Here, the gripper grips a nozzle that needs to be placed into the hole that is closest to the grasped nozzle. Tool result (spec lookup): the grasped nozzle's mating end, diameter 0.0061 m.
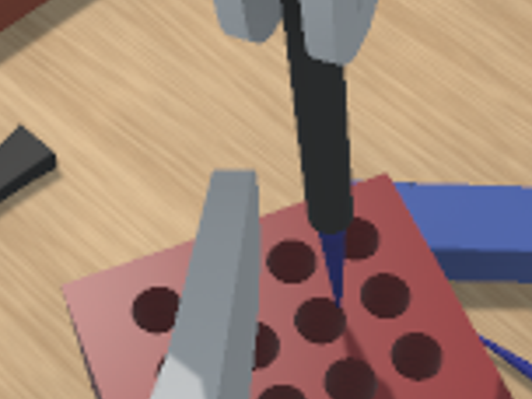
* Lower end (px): (338, 306)
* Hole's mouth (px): (320, 320)
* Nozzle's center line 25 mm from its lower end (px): (333, 246)
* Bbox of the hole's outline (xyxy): [294, 296, 346, 344]
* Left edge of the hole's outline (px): (294, 316)
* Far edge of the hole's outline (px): (323, 297)
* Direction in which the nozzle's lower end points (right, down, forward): [0.05, 0.55, 0.83]
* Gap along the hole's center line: 3 mm
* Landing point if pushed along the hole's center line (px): (337, 312)
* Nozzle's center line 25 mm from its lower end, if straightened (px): (347, 250)
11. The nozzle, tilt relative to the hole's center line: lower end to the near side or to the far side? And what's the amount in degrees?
Near side, 1°
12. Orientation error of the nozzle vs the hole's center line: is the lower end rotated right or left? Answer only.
Right
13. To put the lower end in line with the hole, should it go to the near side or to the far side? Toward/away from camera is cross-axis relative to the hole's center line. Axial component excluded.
Near side
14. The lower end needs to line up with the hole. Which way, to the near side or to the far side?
Near side
